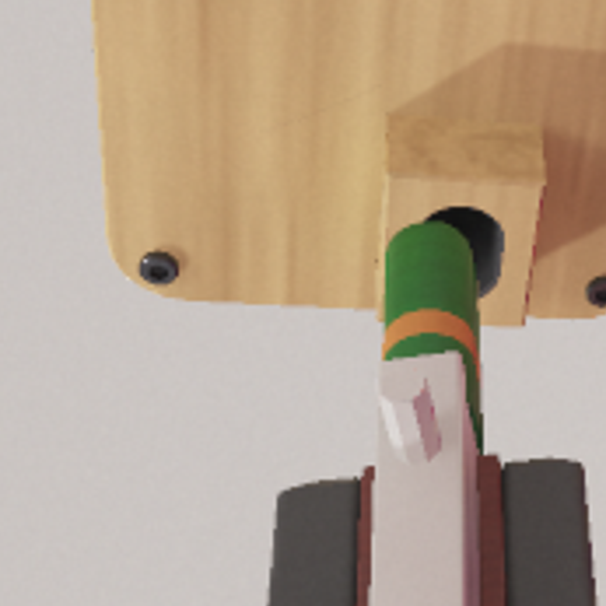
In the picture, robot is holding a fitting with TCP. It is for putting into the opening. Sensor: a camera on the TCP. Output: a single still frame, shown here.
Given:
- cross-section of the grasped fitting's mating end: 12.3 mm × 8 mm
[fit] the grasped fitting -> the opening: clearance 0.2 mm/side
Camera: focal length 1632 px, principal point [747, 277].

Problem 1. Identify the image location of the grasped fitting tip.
[432, 268]
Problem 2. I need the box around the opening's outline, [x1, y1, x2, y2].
[417, 209, 500, 300]
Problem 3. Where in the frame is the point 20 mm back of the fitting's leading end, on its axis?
[433, 417]
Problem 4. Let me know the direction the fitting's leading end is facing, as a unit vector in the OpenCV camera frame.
[-0.15, -0.65, 0.74]
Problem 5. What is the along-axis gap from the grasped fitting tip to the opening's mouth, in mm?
13.0
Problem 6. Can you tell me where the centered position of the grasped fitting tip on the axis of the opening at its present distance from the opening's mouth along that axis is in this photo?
[460, 338]
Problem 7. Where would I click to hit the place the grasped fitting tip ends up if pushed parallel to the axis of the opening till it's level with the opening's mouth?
[432, 186]
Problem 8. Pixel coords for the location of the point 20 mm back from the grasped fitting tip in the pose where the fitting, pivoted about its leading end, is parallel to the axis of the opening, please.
[433, 417]
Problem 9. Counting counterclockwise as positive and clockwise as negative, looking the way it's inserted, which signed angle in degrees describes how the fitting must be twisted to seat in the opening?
-14°
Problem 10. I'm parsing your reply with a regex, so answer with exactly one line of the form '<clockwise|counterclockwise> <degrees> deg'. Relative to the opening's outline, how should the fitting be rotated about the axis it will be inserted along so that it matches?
clockwise 14 deg
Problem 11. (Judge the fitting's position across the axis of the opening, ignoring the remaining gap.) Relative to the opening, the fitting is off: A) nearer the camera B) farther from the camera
A
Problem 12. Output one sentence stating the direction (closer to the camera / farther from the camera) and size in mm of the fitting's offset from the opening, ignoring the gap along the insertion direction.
The fitting is 9.3 mm closer to the camera.
